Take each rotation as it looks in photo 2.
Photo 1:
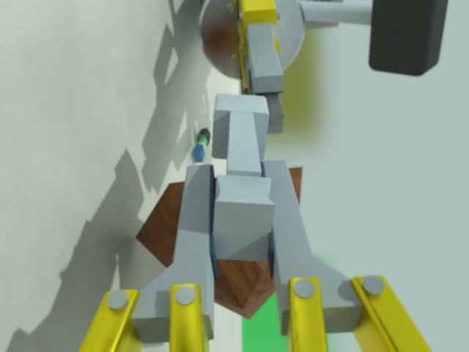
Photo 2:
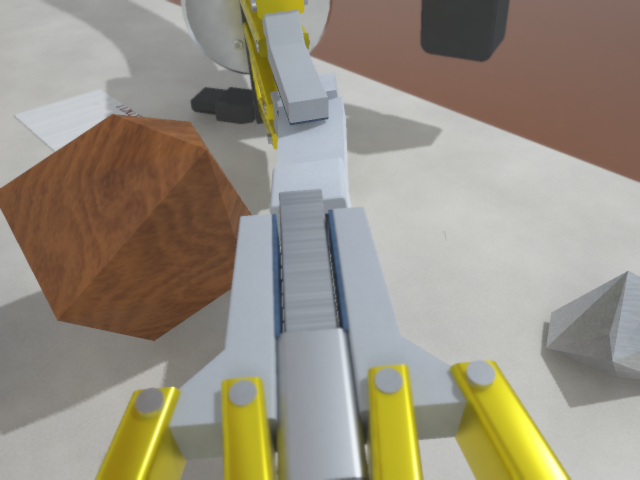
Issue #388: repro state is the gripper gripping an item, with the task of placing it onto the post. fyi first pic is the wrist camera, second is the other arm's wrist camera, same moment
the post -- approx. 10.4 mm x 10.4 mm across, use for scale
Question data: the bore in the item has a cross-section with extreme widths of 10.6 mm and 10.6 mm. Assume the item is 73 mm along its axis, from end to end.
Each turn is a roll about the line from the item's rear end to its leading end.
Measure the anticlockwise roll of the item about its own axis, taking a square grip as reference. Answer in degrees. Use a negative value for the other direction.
+7.6
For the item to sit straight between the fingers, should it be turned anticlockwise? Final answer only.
no
